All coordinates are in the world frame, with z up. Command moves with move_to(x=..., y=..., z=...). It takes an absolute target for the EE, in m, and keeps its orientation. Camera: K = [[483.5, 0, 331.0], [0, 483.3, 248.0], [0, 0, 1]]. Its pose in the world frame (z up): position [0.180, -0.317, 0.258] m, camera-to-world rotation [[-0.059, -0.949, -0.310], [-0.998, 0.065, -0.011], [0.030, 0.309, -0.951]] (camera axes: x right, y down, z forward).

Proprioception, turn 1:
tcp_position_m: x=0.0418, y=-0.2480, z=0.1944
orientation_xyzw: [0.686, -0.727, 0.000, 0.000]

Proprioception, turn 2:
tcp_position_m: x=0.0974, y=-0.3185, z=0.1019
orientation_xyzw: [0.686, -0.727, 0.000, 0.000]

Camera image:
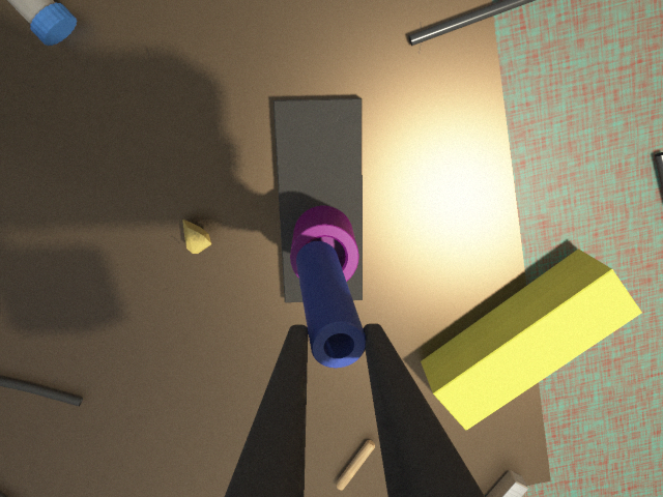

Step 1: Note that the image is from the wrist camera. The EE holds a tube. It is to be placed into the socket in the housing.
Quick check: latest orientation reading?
[0.686, -0.727, 0.000, 0.000]

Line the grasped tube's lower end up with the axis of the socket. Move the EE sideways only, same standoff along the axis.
move_to(x=0.0973, y=-0.3221, z=0.1019)

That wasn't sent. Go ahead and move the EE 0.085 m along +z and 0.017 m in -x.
move_to(x=0.0804, y=-0.3185, z=0.1869)
